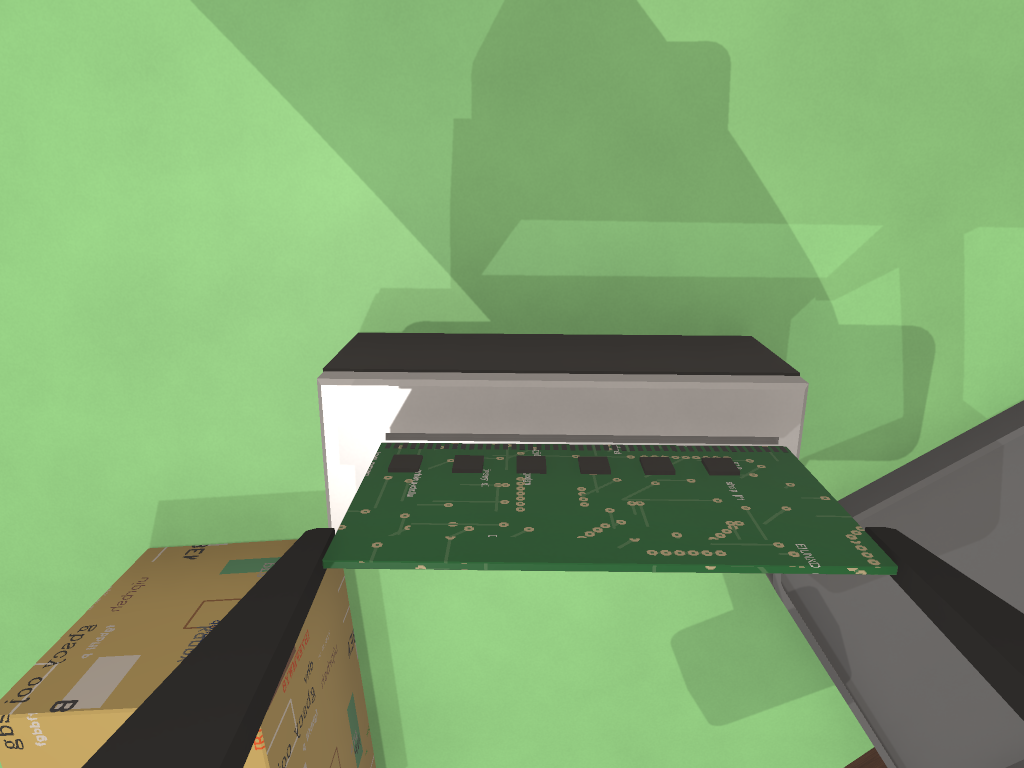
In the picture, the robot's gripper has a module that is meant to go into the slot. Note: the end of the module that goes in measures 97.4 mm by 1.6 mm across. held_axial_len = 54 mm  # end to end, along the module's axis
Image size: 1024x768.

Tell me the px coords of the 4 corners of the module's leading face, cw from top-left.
(392, 442), (775, 445), (774, 452), (392, 448)
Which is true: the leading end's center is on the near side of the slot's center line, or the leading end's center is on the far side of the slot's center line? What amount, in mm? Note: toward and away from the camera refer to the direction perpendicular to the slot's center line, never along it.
0 mm
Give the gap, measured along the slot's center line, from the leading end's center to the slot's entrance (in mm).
6 mm
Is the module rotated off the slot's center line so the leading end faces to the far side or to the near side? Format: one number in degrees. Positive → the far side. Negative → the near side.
0
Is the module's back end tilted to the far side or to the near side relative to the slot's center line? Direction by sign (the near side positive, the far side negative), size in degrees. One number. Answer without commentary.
0
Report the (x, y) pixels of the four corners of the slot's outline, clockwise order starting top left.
(393, 432), (770, 436), (769, 444), (394, 440)
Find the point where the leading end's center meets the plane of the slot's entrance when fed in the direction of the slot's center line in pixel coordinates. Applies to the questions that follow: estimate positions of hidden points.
(581, 438)
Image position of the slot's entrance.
(581, 438)
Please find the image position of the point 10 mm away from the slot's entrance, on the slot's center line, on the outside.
(584, 454)
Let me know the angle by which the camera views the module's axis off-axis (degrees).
23 deg
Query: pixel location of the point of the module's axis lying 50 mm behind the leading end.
(605, 554)
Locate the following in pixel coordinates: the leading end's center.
(583, 447)
